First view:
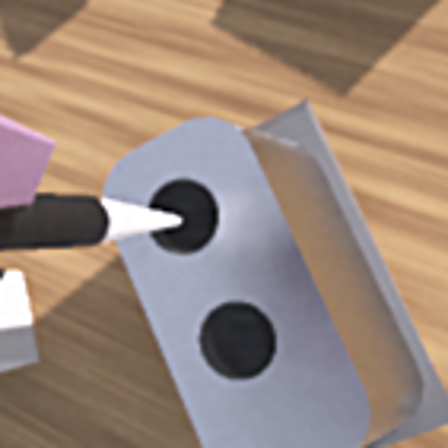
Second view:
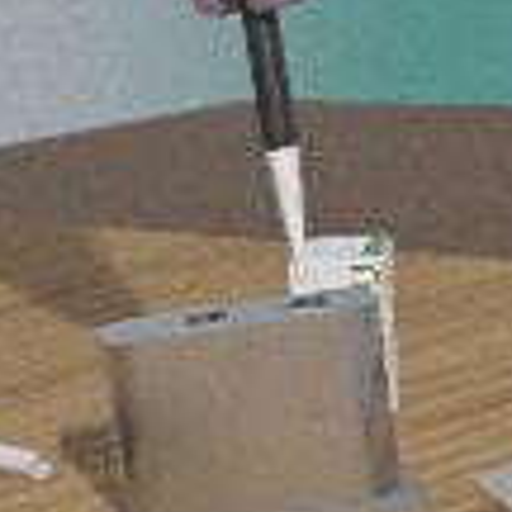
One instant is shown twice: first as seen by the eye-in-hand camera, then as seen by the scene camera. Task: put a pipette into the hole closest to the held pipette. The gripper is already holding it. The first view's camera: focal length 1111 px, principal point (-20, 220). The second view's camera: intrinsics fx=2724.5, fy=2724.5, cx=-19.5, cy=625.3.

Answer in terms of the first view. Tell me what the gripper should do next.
It's lined up and straight, so push it straight in.
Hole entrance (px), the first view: (182, 216)
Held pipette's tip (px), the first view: (176, 221)
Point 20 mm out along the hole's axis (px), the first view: (120, 210)
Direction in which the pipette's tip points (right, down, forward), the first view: [0.53, 0.00, 0.85]
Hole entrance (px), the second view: (309, 302)
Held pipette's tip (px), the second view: (305, 294)
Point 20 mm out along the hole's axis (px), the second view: (294, 190)
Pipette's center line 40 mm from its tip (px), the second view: (268, 68)
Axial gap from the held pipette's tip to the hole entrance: 1.4 mm
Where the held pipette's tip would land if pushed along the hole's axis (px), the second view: (306, 302)
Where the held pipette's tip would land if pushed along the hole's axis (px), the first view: (180, 221)

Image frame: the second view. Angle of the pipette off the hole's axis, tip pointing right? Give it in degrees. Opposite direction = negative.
+2
